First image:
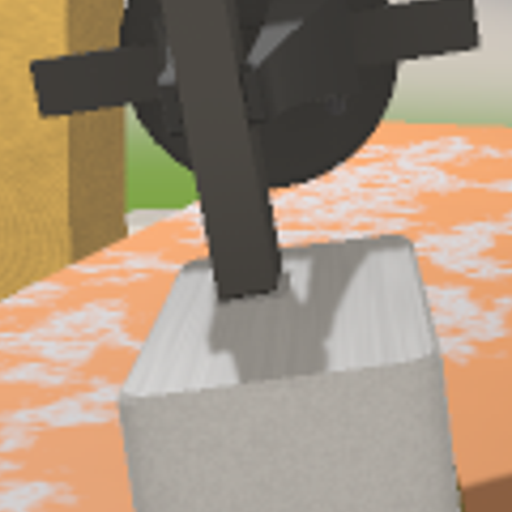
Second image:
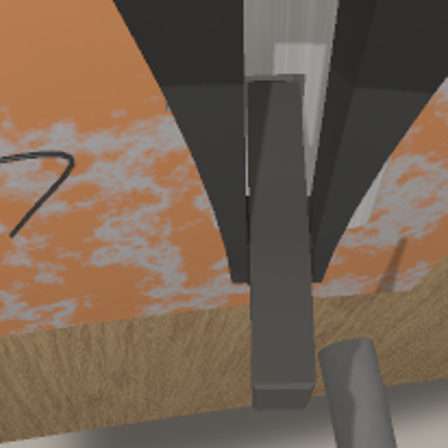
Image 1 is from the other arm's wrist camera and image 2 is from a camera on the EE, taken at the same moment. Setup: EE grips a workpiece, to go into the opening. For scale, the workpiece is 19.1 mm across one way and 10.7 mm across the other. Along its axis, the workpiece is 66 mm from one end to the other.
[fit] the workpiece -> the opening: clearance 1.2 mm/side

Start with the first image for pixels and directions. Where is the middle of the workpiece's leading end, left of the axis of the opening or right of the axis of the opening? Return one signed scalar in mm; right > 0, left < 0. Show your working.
Tip at (252, 285), opening at (254, 287)
Gap along the axis ≈ 0.4 mm
Pushed straight in, it lands at (252, 287)
Its miss has a component of 2.2 px left
Scale that way ≈ 5.48 px/mm
Offset = 2.2 / 5.48 = 0.4 mm
So: -0.4
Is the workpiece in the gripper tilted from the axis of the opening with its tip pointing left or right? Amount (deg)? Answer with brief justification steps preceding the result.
Tip at (252, 285)
50 mm back along its center line: (202, 17)
If it were straight, that would be at (215, 15)
The difference has a component of 13.6 px left
At about 5.67 px/mm, that's 13.6 / 5.67 = 2.4 mm
Its back end leans asin(2.4 / 50) = 3° that way, so its tip points right
So: right, 3°
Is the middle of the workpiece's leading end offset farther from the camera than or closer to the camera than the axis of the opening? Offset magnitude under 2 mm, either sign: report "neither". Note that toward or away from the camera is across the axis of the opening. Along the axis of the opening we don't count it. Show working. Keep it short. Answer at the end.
The first image: tip at (252, 285), opening at (254, 287)
The second image: tip at (271, 106), opening at (273, 106)
Let g be the gap along the axis, d the offset away from the first image's camera, and s the offset to the right in the first image
s ≈ -0.4 mm
In the first image it looks 0.5 mm out along the axis: 0.98 g + 0.22 d = 0.5
In the second image it looks 0.0 mm out along the axis: 0.78 g - 0.63 d = 0.0
Solving: g = 0.4 mm, d = 0.5 mm
So: neither
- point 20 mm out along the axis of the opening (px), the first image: (240, 181)
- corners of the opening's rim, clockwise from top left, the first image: (224, 278), (291, 270), (288, 296), (214, 305)
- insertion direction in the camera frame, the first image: [0.10, 0.98, 0.17]
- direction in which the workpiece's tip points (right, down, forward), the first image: [0.15, 0.97, 0.17]
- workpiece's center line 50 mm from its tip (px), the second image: (279, 316)
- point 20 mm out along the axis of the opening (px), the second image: (281, 179)
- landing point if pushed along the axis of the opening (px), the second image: (271, 105)
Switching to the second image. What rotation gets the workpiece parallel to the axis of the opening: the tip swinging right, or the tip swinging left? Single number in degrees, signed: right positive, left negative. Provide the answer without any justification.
-3
